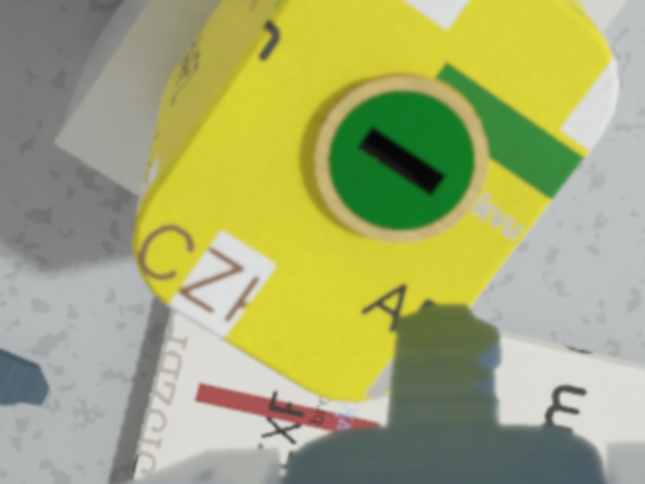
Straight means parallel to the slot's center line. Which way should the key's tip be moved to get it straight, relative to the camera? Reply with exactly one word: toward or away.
toward

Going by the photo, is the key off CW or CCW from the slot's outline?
It's off 37° CCW.

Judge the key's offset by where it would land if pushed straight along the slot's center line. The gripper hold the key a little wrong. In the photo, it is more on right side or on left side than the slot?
Right side

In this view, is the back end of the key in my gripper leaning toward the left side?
Yes

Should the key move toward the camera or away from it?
toward

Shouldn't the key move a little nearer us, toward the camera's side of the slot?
Yes
